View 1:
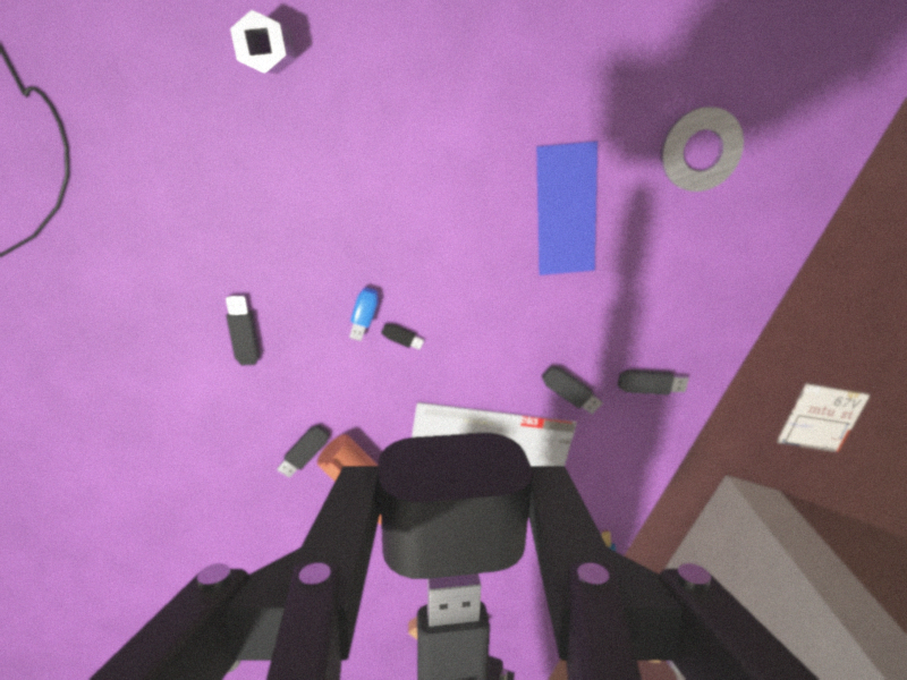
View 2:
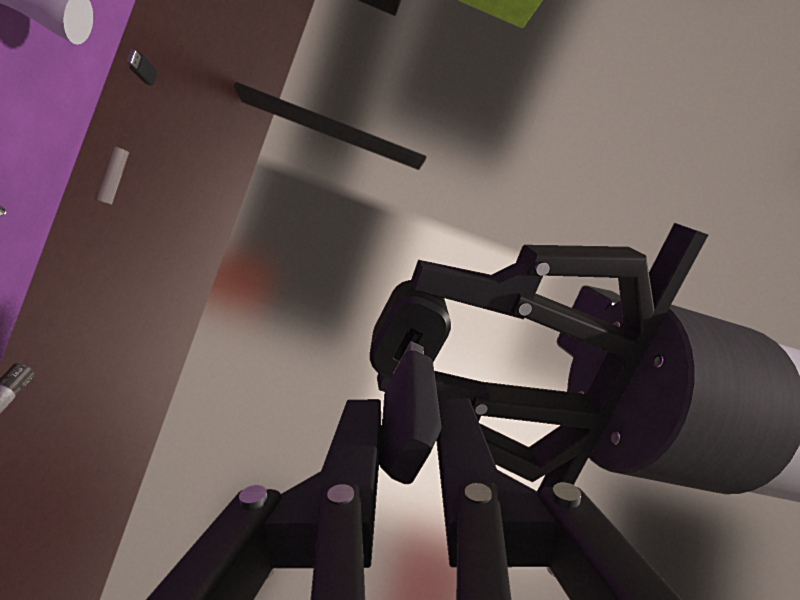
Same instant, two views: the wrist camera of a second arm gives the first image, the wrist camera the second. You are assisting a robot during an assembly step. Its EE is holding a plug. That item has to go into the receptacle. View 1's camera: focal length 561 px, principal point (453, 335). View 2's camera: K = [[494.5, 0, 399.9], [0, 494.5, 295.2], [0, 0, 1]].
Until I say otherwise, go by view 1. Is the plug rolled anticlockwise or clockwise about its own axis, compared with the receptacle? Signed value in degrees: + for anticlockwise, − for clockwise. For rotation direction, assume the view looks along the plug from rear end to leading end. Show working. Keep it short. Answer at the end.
Across its leading end, its midline runs from (428, 582) to (479, 577)
Matched to the receptacle, that would run from (428, 582) to (479, 577)
So it's rolled about 0°
So: 0
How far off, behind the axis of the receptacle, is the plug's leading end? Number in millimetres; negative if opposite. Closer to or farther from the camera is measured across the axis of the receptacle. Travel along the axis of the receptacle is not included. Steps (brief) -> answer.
View 1: leading end at (454, 579), receptacle at (457, 542)
View 2: leading end at (408, 359), receptacle at (407, 346)
Let g be the gap along the axis, d the offset away from view 1's camera, and s the offset to the right in view 1
s ≈ -0.6 mm
In view 1 it looks 8.2 mm out along the axis: 0.71 g - 0.7 d = 8.2
In view 2 it looks 0.0 mm across the axis (right is positive): -0.95 d - 0.32 s = 0.0
Solving: g = 11.7 mm, d = 0.2 mm
So: 0.2
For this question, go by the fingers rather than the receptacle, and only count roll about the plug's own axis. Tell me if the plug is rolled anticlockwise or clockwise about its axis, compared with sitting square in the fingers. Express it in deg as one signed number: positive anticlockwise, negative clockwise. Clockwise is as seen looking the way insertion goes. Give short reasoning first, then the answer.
Across its leading end, its midline runs from (428, 582) to (479, 577)
Square in the fingers, that would run from (429, 572) to (479, 587)
So it's rolled about 27° clockwise
So: -27
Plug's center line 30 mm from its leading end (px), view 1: (451, 665)
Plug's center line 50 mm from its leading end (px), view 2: (409, 460)
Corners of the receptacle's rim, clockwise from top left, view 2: (409, 326), (423, 333), (406, 365), (392, 358)
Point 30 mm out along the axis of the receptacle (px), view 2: (409, 390)
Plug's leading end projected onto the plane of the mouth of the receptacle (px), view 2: (407, 344)
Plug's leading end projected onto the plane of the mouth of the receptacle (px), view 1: (455, 541)
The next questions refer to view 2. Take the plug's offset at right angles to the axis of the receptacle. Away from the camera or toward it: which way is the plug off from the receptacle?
toward
